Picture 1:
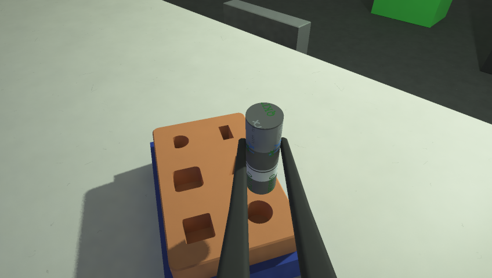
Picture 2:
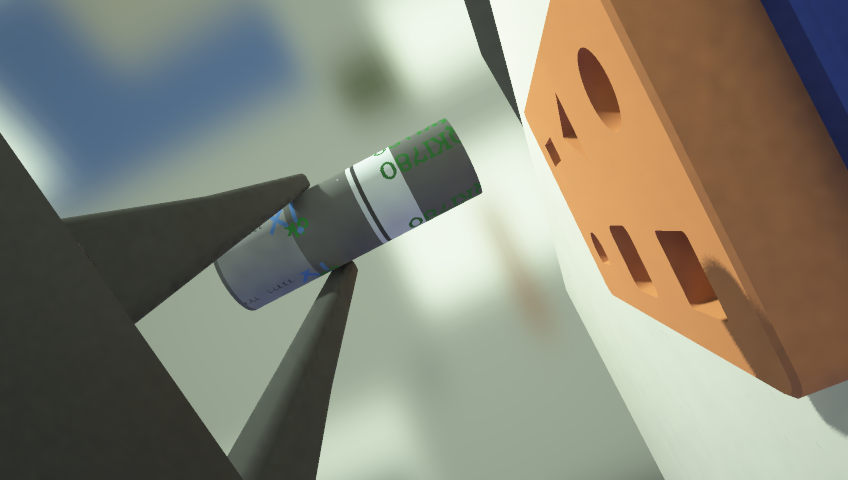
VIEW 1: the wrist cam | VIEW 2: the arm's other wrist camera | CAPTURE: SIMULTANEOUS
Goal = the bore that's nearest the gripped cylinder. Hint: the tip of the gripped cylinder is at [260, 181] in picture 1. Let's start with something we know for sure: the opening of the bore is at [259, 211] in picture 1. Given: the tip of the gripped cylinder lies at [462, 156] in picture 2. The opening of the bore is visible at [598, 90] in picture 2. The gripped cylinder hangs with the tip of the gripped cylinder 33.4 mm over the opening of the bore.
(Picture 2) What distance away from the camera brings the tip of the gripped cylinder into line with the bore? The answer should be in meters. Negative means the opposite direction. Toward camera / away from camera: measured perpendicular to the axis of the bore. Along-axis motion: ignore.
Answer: 0.0002

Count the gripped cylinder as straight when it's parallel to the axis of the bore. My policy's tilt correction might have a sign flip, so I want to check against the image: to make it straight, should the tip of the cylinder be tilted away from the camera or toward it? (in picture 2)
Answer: The tip should be tilted toward the camera.

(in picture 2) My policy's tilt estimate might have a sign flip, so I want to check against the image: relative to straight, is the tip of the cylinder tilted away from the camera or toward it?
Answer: The tip is tilted away from the camera.

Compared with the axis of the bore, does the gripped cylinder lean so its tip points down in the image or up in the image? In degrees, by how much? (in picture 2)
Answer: Up, 1°

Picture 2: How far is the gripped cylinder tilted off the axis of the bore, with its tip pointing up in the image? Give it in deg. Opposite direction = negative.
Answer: 1
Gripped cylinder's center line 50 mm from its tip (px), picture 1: [263, 128]
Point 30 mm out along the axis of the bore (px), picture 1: [260, 184]
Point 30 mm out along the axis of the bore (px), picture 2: [476, 150]
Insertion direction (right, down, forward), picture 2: [0.89, -0.42, -0.15]
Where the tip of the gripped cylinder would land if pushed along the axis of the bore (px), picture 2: [598, 89]
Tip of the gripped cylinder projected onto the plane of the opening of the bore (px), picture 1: [259, 211]
